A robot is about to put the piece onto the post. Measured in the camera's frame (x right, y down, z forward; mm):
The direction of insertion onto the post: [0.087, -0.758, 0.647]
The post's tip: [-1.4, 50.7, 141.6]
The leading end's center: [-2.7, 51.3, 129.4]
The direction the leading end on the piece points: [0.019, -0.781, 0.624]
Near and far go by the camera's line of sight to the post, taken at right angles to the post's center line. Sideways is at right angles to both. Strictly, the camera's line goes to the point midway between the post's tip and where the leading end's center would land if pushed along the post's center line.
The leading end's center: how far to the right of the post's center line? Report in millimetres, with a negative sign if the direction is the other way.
-0.9

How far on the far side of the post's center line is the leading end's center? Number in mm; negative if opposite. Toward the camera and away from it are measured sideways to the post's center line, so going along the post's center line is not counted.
-8.8

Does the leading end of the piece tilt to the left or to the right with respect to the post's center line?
left

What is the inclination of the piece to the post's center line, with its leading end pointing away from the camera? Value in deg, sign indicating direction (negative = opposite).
-2
